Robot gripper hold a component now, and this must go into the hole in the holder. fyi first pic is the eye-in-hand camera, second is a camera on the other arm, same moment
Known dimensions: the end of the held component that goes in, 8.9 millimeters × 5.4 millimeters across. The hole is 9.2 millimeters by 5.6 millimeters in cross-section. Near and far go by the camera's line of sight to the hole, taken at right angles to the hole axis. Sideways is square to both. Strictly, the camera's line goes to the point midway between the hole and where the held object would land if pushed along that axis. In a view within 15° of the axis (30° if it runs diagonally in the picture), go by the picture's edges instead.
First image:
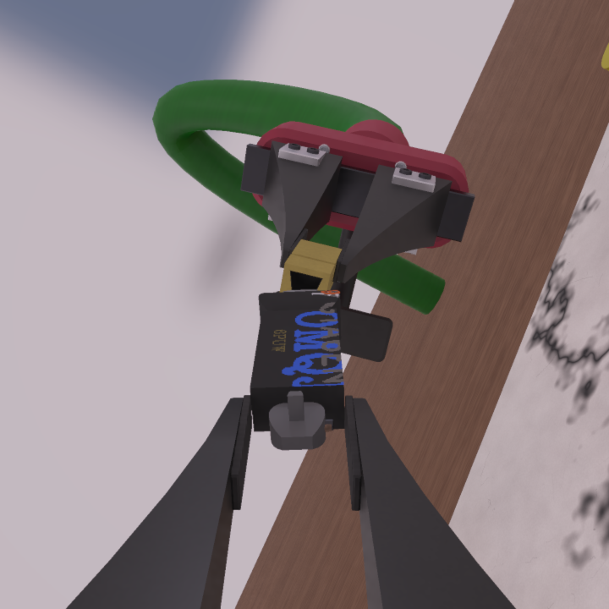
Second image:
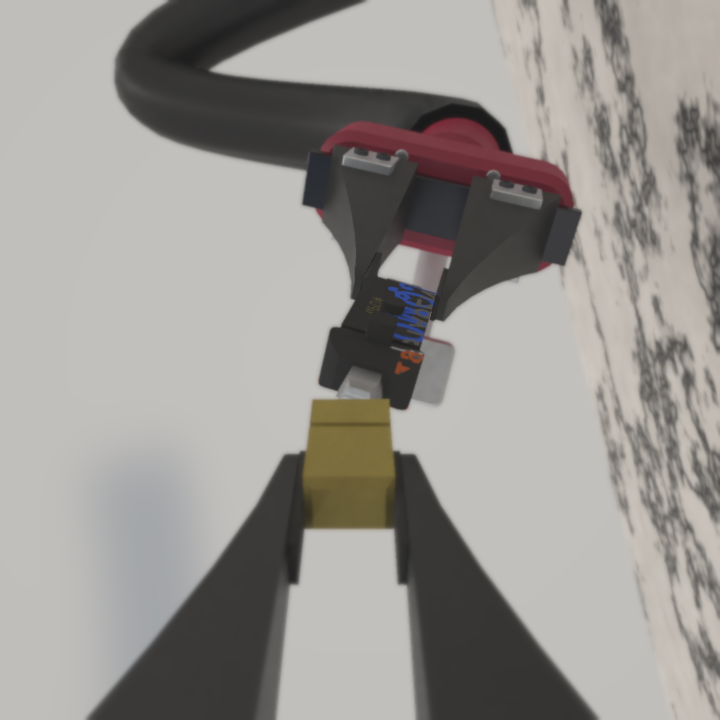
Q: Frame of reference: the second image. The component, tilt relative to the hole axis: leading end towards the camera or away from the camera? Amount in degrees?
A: 0°
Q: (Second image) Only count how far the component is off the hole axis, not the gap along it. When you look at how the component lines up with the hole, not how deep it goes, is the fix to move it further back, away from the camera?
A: No
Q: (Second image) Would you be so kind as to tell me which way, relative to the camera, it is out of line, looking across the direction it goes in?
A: Away from the camera
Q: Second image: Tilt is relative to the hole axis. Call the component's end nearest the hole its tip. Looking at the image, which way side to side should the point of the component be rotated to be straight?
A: Right
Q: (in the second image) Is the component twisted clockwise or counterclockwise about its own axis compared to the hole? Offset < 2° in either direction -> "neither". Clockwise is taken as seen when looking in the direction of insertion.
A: counterclockwise
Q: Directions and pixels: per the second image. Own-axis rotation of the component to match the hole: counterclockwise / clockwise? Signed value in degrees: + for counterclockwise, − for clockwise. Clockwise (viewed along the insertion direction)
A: -13
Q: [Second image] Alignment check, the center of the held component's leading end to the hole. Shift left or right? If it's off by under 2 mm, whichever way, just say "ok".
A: ok
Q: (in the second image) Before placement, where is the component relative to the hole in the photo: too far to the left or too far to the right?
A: It's too far to the right.
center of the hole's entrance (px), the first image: (304, 283)
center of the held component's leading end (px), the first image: (300, 296)
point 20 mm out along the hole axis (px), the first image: (288, 312)
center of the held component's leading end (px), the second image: (357, 397)
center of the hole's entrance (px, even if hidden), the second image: (350, 423)
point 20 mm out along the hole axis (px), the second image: (352, 371)
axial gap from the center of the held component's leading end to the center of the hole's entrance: 11.7 mm
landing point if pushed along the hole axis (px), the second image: (357, 430)
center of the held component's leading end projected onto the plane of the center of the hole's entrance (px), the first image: (309, 280)
